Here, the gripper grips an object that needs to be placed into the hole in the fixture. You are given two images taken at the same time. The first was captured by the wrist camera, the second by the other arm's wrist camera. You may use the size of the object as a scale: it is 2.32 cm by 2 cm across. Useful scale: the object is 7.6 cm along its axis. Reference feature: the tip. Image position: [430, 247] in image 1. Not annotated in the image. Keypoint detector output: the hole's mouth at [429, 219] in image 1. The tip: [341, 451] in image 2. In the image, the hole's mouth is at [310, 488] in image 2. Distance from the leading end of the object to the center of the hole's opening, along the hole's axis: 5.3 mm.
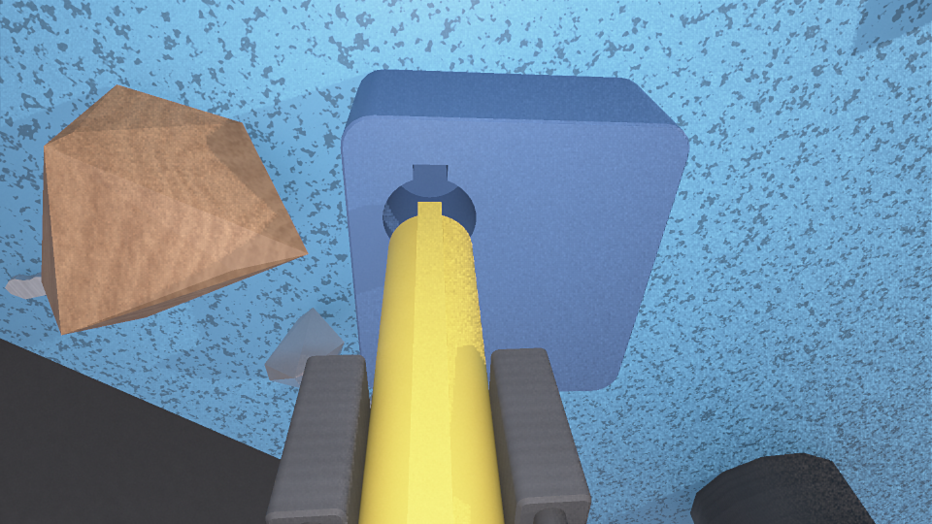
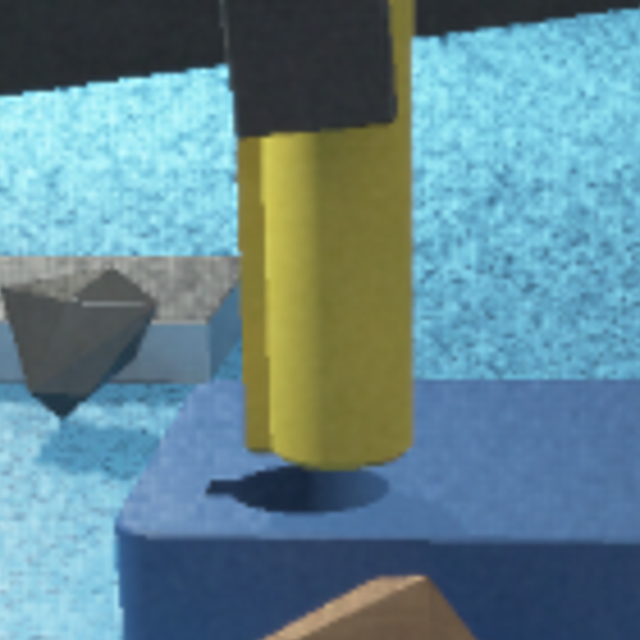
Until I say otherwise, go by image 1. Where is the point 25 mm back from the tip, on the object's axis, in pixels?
[430, 316]
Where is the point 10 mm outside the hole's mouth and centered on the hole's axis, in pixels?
[429, 242]
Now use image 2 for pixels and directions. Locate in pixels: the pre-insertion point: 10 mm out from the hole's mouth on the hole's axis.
[308, 419]
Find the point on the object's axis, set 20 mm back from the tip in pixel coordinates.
[339, 310]
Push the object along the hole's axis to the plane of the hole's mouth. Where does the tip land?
[342, 488]
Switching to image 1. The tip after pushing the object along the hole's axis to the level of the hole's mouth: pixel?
[430, 235]
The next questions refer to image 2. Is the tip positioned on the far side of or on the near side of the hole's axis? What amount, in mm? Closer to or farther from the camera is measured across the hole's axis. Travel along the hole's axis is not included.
0.2 mm to the near side
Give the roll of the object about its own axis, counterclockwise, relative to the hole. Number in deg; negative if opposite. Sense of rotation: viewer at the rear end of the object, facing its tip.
2
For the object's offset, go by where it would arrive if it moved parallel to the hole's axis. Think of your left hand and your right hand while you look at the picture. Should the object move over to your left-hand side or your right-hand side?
It should move over to the left-hand side.
